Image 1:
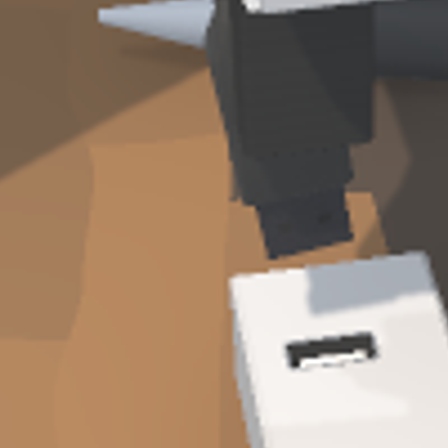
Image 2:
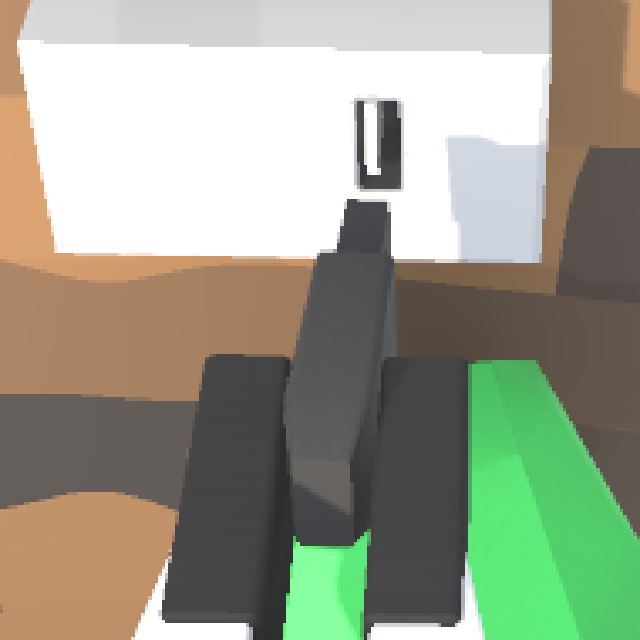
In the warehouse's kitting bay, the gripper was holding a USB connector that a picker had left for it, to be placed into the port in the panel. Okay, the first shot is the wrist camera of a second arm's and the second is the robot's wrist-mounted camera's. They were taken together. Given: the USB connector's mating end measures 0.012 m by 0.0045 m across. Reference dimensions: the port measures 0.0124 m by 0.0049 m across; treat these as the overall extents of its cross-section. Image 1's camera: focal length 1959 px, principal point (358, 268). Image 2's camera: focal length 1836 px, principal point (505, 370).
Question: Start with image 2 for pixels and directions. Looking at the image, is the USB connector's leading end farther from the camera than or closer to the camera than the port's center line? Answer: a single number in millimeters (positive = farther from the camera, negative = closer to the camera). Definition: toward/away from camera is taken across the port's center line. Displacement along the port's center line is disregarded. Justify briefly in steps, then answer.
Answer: Image 2: tip at (369, 248), port at (378, 145)
Image 1: tip at (308, 240), port at (331, 350)
Let g be the gap along the axis, d the offset away from image 2's camera, and s the offset to the right in image 2
s ≈ 0.0 mm
In image 2 it looks 10.7 mm out along the axis: 0.6 g + 0.8 d = 10.7
In image 1 it looks -2.9 mm across the axis (right is positive): 1.0 d - 0.07 s = -2.9
Solving: g = 21.7 mm, d = -2.9 mm
So: -2.9

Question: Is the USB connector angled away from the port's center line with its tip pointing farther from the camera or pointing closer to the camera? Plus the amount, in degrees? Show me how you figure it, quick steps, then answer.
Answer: If it were straight, the USB connector would be seen about 40° from end-on
It's seen about 33° from end-on
Its tail end leans 40 - 33 = 7° closer to the camera, so its tip points farther from the camera
So: farther, 7°

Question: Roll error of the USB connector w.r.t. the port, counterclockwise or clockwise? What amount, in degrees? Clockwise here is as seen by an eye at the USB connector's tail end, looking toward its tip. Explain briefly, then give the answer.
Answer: Across its tip, its midline runs from (348, 247) to (391, 248)
Matched to the port, that would run from (348, 247) to (391, 249)
So it's rolled about 1° counterclockwise
So: counterclockwise, 1°

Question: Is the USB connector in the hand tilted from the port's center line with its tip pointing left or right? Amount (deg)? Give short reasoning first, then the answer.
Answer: Tip at (369, 248)
30 mm back along its center line: (337, 423)
If it were straight, that would be at (351, 456)
The difference has a component of 15.9 px left
At about 10.91 px/mm, that's 15.9 / 10.91 = 1.5 mm
Its tail end leans asin(1.5 / 30) = 3° that way, so its tip points right
So: right, 3°

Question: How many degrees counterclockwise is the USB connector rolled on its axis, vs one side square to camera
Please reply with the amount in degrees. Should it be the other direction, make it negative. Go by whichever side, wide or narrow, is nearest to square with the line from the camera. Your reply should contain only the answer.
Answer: 10
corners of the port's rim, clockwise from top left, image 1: (286, 344), (370, 333), (377, 356), (291, 368)
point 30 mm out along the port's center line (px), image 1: (328, 192)
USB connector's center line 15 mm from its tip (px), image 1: (291, 161)
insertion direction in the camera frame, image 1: [0.00, 0.73, 0.68]
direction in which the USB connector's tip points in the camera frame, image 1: [0.13, 0.68, 0.72]
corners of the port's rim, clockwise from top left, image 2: (355, 99), (399, 100), (401, 188), (358, 187)
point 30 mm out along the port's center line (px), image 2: (363, 322)
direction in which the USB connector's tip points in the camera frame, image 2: [0.04, -0.59, 0.81]
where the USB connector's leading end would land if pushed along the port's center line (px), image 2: (380, 124)
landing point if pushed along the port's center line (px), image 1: (311, 352)

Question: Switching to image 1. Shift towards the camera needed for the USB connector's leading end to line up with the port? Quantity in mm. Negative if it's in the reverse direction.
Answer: -0.2

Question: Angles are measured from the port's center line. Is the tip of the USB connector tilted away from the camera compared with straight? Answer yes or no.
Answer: yes

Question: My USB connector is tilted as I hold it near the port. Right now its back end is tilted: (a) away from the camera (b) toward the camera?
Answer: b
